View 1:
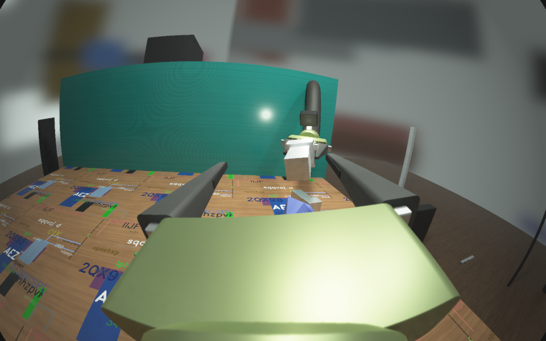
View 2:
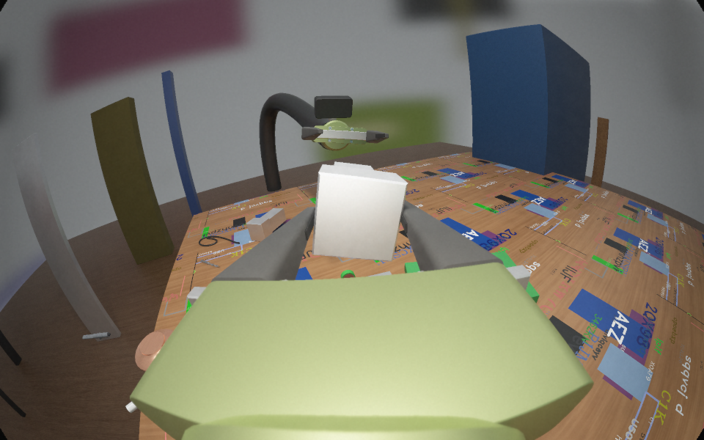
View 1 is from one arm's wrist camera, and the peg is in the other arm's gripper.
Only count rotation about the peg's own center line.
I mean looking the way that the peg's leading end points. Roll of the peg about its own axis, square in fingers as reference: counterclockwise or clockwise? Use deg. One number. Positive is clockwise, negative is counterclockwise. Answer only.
12.2
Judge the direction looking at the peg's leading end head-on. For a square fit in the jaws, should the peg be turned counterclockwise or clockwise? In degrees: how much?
12.2 degrees clockwise
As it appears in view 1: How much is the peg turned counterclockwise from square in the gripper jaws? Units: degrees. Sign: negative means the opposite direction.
12.2
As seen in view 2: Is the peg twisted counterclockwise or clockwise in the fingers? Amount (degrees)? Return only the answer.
12.2 degrees clockwise
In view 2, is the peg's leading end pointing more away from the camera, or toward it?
Away
